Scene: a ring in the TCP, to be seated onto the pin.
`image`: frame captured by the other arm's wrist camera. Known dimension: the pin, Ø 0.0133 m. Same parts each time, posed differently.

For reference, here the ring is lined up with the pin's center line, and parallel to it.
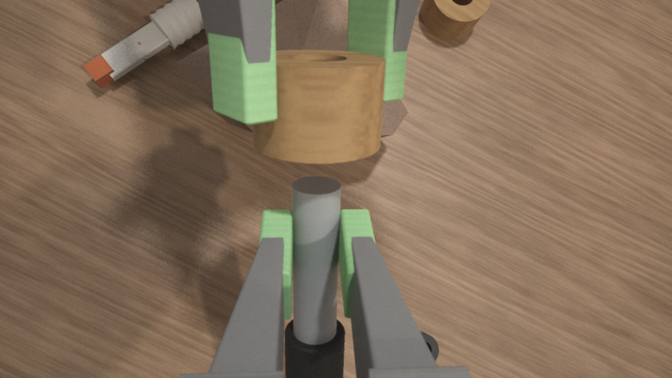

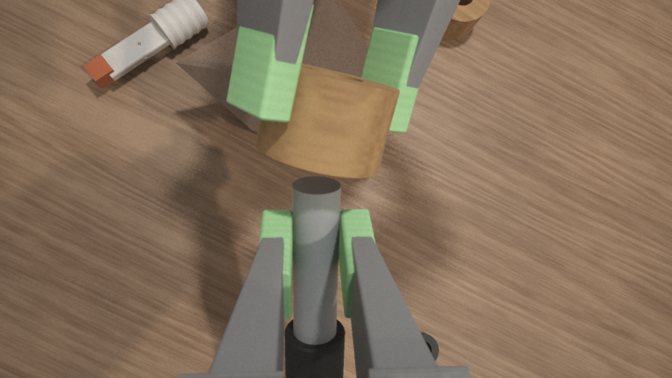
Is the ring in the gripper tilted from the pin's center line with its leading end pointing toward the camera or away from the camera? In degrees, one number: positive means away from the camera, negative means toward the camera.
-5.3
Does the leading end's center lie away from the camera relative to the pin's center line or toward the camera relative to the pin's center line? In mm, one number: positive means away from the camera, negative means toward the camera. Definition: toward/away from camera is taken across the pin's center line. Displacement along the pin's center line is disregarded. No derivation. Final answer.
-0.1
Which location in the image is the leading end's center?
[317, 157]

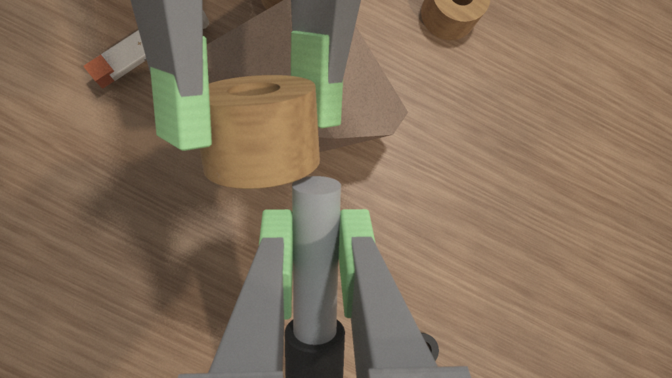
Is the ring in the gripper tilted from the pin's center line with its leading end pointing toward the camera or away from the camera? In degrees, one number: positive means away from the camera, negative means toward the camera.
3.0
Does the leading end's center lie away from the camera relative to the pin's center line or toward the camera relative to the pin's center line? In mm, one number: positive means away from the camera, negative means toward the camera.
11.2
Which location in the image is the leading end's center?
[262, 164]

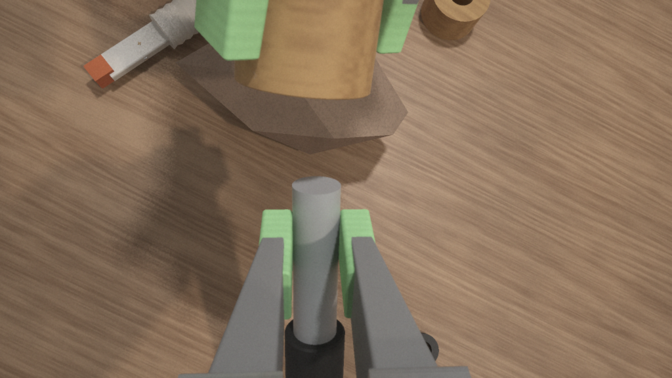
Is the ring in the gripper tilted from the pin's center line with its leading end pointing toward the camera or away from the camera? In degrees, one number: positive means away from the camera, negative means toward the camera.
-0.9
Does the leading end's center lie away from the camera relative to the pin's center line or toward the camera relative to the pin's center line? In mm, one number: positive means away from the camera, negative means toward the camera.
-2.5
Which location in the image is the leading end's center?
[303, 85]

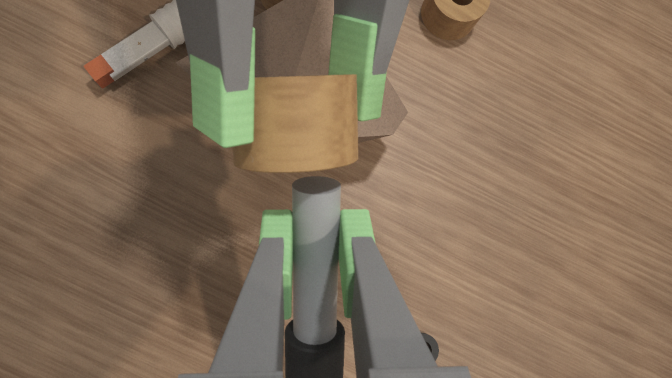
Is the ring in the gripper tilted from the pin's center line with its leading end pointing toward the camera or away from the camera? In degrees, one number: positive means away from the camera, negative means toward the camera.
-9.0
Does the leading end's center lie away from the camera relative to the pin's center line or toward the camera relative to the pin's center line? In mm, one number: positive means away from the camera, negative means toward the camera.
1.1
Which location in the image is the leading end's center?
[296, 160]

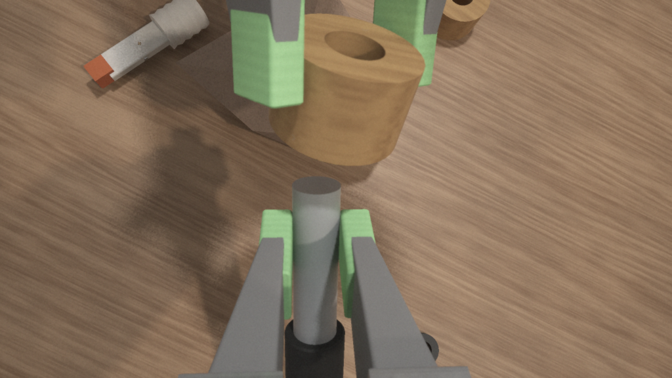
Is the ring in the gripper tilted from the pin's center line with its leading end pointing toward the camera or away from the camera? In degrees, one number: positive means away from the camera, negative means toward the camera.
17.8
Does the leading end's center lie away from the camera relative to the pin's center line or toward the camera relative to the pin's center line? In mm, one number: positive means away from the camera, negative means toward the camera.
-2.0
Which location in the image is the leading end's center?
[333, 125]

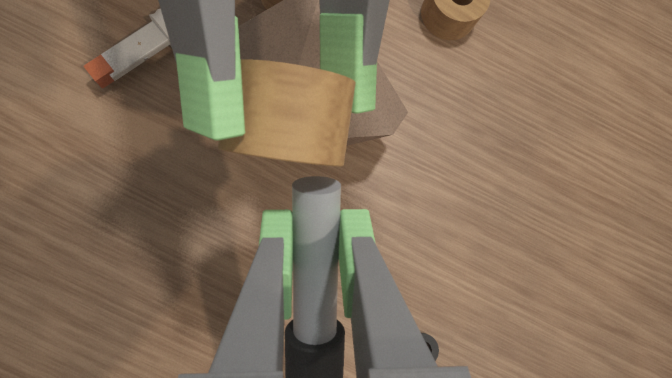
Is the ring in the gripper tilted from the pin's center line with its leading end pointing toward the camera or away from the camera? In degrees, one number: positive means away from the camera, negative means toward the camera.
-16.7
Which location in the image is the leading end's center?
[281, 157]

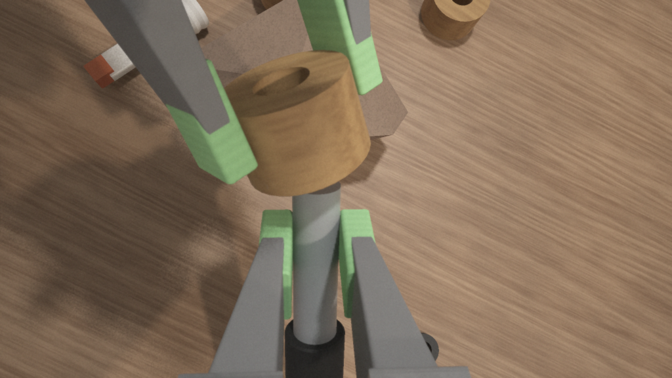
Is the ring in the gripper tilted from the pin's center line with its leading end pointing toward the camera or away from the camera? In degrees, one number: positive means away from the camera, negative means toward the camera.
12.8
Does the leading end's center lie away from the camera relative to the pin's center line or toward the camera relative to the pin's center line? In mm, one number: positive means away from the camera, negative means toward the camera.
-1.7
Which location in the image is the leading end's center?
[309, 157]
